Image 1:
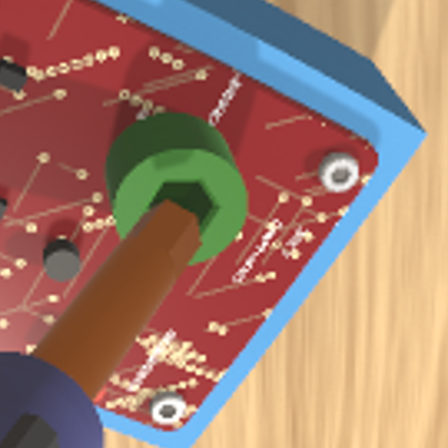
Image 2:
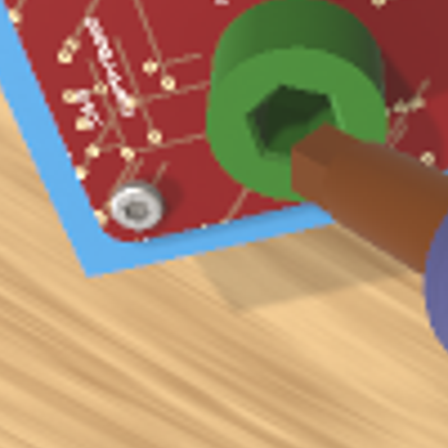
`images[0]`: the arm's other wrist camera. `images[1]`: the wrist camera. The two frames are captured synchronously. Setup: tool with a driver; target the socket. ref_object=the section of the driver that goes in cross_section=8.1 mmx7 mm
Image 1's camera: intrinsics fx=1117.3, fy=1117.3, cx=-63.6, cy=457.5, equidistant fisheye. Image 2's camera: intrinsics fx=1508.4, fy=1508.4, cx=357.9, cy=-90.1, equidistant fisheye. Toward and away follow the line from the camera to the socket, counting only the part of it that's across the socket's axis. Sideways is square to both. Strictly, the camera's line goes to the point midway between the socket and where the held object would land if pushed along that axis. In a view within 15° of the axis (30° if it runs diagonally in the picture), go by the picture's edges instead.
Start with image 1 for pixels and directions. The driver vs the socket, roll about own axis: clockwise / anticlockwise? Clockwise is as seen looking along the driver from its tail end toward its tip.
clockwise
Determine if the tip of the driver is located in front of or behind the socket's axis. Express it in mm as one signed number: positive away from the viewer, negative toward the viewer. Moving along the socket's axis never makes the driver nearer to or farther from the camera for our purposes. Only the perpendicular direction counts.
-2
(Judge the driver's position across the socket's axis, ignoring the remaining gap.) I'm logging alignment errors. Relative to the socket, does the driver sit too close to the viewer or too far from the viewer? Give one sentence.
It sits too close to the viewer.
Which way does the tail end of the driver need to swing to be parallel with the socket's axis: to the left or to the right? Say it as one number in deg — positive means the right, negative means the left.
28
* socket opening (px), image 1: (181, 209)
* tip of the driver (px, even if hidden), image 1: (173, 227)
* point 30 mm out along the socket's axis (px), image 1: (224, 350)
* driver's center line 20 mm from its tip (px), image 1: (110, 312)
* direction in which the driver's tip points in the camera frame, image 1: [0.50, -0.62, 0.60]
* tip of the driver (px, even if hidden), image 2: (324, 164)
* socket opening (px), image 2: (296, 126)
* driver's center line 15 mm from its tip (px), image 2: (388, 198)
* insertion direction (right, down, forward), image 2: [-0.03, -0.41, 0.91]
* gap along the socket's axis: 7 mm
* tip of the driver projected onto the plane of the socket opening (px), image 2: (324, 124)
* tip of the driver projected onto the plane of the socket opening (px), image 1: (165, 198)
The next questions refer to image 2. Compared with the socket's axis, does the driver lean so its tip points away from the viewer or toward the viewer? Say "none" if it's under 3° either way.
away
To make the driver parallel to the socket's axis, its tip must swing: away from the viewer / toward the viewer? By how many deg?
22° toward
